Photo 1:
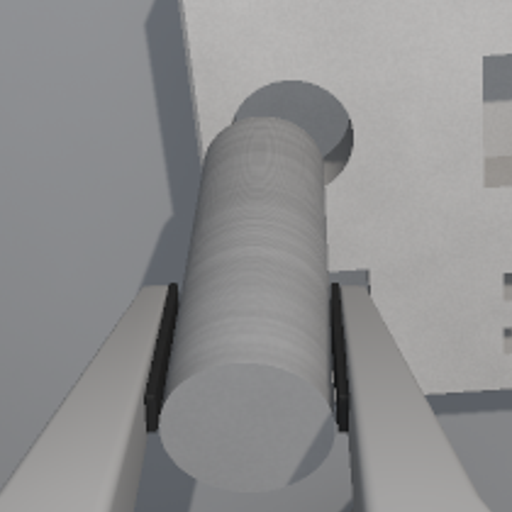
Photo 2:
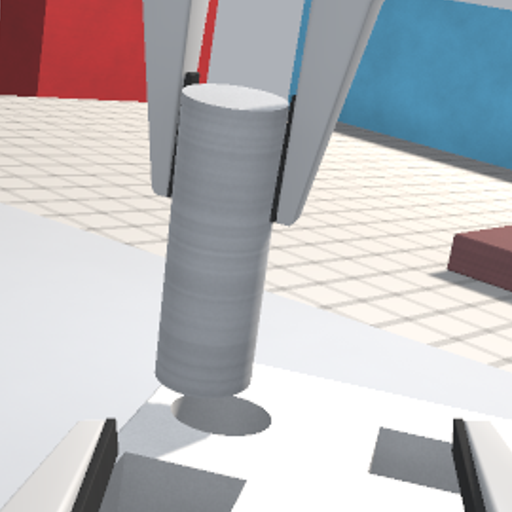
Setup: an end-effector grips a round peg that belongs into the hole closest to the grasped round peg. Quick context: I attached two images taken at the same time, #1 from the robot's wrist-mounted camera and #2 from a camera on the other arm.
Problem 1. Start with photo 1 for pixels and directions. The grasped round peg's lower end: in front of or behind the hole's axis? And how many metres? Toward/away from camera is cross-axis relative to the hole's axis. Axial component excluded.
behind, 0.0028 m
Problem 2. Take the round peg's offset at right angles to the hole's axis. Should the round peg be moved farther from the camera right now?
No
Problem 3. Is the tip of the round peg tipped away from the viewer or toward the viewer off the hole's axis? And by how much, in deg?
toward, 6.4°
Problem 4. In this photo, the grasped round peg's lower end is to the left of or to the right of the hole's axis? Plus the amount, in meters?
left, 0.0053 m
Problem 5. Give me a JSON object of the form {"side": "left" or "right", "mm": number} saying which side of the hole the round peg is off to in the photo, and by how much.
{"side": "left", "mm": 5.3}
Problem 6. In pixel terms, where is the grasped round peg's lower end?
(263, 170)
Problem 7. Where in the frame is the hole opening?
(291, 139)
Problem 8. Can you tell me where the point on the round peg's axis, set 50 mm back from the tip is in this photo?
(253, 336)
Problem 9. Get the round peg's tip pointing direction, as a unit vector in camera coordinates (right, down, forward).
[0.01, -0.49, 0.87]
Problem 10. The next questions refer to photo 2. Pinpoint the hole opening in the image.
(221, 413)
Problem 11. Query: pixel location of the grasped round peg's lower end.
(203, 374)
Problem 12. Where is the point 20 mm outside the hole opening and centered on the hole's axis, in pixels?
(233, 338)
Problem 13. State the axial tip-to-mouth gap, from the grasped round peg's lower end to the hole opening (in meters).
0.0099 m
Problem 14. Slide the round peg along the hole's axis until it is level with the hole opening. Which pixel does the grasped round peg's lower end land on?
(197, 411)
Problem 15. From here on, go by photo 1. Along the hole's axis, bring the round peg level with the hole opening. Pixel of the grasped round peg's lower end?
(265, 150)
